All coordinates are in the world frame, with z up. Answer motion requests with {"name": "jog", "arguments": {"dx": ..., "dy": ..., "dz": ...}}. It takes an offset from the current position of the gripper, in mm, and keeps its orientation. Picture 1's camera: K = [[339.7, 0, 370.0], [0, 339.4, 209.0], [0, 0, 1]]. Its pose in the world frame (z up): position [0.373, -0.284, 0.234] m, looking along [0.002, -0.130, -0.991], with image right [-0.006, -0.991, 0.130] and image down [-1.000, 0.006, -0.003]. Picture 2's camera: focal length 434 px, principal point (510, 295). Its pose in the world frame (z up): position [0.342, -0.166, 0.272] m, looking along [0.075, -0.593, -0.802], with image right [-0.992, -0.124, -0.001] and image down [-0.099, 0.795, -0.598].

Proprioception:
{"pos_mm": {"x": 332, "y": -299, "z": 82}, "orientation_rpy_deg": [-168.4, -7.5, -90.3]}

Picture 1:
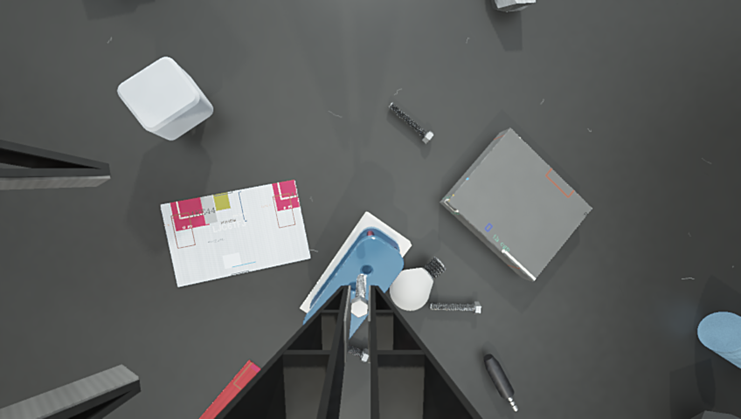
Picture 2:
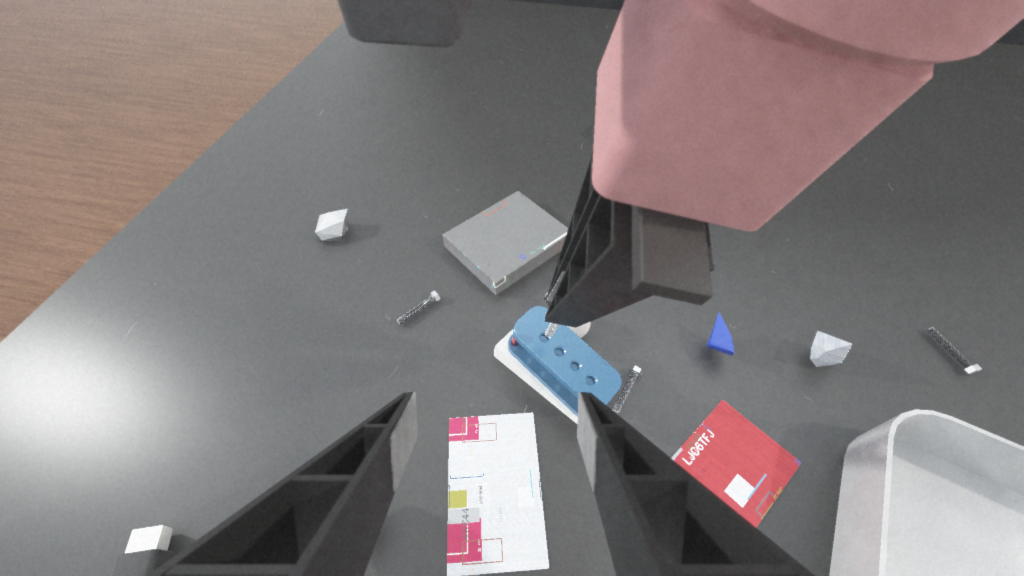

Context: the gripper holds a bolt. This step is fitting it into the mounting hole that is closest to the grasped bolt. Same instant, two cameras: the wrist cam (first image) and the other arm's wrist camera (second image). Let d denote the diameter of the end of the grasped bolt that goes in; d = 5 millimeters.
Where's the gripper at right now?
{"x": 332, "y": -299, "z": 82}
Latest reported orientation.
[-168.4, -7.5, -90.3]
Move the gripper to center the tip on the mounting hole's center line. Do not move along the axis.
{"name": "jog", "arguments": {"dx": 0, "dy": -3, "dz": 0}}
